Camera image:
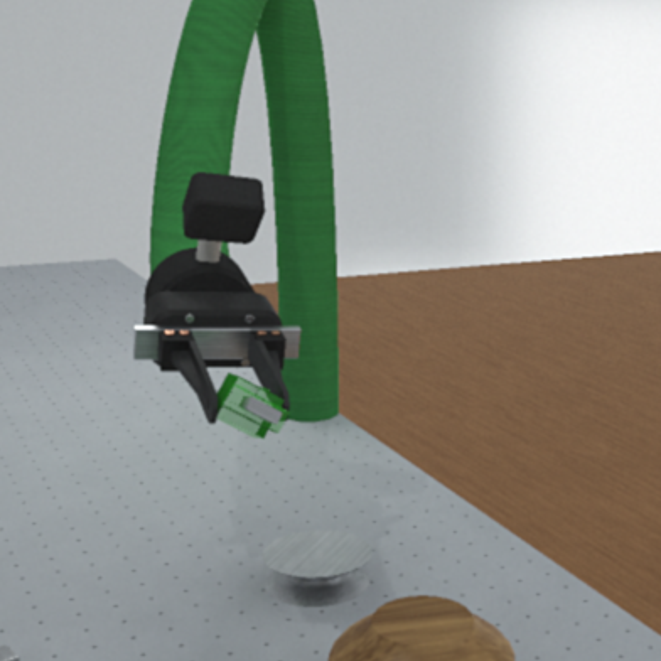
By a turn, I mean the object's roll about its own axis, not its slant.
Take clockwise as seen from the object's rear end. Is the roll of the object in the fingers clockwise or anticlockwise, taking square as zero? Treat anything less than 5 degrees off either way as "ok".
Anticlockwise

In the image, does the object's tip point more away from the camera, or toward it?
Toward

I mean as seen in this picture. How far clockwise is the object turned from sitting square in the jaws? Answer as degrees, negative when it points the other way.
+29
